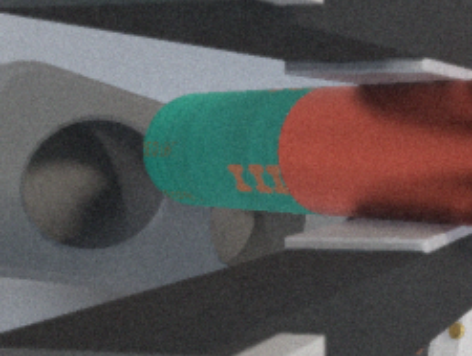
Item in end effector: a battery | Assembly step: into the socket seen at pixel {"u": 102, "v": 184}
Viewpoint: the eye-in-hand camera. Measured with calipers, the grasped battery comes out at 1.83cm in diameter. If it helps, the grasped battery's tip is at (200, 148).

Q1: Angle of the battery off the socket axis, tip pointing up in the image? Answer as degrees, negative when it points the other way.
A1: 1
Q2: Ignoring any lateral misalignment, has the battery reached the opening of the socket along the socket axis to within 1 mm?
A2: No
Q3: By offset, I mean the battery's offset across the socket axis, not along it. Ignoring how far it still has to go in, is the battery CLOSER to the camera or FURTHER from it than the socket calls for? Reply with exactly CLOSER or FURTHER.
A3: FURTHER
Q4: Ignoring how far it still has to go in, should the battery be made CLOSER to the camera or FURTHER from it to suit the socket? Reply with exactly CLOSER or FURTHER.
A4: CLOSER
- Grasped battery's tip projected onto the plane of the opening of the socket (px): (160, 149)
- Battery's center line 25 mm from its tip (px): (303, 150)
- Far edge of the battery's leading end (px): (251, 150)
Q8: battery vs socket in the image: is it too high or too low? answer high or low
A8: high
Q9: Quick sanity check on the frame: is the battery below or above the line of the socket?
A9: Above
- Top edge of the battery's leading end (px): (202, 93)
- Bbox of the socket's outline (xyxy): [26, 119, 167, 249]
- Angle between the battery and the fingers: 69°
